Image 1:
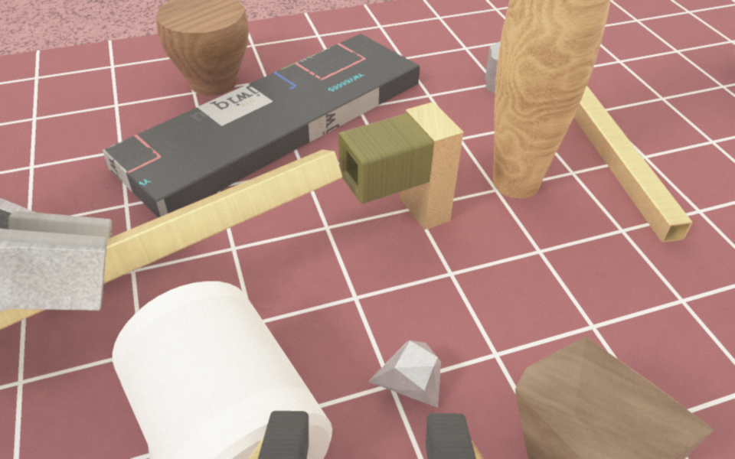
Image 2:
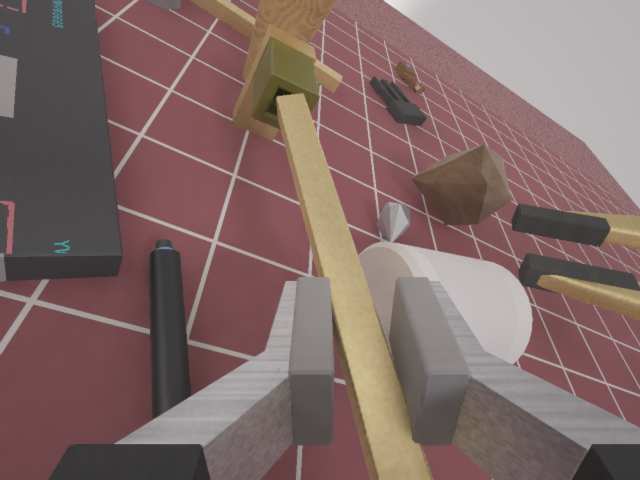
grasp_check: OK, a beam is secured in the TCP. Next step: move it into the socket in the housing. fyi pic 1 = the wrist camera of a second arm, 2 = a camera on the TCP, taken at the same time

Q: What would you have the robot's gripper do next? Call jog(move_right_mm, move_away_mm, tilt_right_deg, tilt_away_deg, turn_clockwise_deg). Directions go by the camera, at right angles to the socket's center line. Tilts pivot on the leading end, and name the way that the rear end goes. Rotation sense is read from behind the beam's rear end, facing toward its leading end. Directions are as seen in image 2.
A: jog(-1.9, 4.1, -7, -5, 29)

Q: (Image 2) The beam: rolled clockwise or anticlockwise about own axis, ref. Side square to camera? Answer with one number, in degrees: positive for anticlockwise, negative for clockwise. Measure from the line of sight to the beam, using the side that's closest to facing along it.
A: -11.2
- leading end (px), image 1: x=332, y=163
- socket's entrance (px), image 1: x=349, y=168
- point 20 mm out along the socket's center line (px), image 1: x=298, y=184
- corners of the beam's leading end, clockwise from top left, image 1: x=321, y=149, x=334, y=151, x=342, y=178, x=329, y=175
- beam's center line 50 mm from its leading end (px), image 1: x=201, y=219
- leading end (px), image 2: x=290, y=107
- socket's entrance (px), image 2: x=285, y=107
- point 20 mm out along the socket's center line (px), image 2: x=287, y=139
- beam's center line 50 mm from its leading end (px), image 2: x=321, y=213
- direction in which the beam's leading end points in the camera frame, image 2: [-0.22, -0.80, 0.55]
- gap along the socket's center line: 6.8 mm
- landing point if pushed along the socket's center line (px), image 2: x=289, y=97
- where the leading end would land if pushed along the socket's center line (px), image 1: x=349, y=158

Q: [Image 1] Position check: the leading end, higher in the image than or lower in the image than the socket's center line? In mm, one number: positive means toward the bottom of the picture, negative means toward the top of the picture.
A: -3.6

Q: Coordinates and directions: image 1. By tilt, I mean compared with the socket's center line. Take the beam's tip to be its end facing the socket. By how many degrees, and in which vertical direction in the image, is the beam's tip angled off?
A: 5.9° up

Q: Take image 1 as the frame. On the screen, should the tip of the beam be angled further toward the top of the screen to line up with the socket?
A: No
